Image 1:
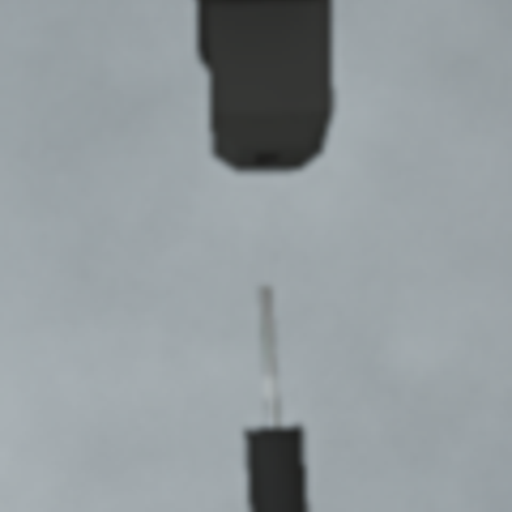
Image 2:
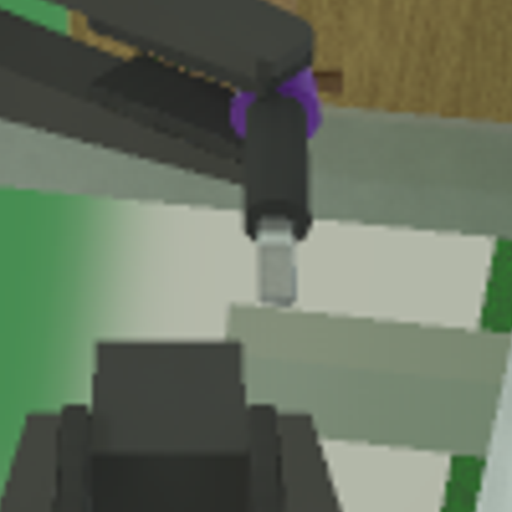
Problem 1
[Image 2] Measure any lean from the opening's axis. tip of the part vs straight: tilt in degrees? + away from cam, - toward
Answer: -3°

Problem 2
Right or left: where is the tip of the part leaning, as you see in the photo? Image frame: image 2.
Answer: left

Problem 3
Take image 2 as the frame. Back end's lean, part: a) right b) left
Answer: a

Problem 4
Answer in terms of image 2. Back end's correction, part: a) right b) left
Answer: b

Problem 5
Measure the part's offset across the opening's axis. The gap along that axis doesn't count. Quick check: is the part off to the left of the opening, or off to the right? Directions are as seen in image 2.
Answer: It's off to the right.
